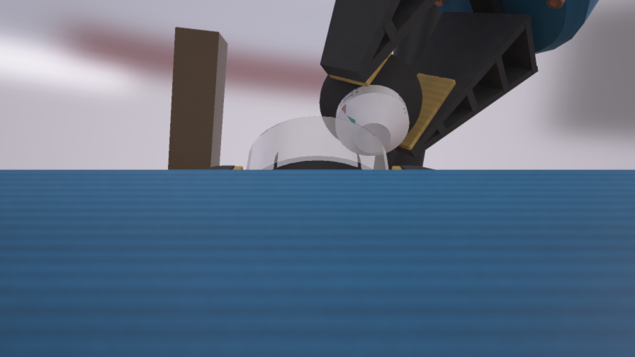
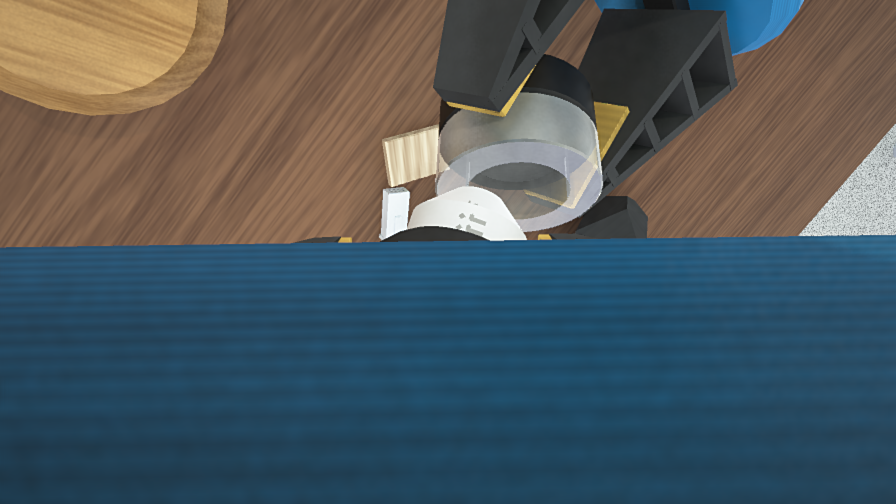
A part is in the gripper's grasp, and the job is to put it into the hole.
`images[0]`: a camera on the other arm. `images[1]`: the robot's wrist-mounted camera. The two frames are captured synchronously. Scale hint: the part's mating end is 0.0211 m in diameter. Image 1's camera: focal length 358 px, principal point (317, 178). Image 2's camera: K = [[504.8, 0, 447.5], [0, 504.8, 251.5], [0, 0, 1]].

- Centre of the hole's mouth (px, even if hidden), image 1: (317, 165)
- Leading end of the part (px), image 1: (372, 138)
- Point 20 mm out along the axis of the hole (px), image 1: (317, 111)
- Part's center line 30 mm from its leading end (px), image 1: (368, 89)
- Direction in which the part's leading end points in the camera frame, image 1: [-0.07, 0.64, -0.77]
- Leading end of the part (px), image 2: (478, 201)
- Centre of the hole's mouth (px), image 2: (517, 193)
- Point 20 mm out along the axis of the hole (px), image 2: (519, 279)
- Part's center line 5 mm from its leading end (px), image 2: (470, 225)
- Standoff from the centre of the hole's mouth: 10.2 mm
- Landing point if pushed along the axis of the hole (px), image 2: (478, 156)
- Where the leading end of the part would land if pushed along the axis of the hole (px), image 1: (376, 167)

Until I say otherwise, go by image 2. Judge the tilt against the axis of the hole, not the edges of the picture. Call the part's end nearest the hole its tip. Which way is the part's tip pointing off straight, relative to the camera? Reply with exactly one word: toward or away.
toward

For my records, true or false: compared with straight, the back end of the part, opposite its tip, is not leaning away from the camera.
False

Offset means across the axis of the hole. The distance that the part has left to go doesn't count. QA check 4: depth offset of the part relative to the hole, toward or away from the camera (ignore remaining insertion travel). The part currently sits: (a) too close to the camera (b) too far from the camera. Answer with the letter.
a

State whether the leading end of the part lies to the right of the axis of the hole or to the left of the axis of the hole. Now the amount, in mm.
Left, 7.7 mm

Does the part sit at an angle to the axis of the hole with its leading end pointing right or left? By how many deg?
Right, 14 deg

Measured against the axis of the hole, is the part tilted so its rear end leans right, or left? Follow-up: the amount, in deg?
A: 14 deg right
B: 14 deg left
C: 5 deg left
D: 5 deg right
B

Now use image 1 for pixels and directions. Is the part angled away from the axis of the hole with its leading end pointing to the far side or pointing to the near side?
Near side

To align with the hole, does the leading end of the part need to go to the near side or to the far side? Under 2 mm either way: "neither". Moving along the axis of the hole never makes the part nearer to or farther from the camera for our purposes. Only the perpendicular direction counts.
Near side

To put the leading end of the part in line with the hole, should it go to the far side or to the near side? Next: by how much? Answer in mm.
Near side, 2.5 mm
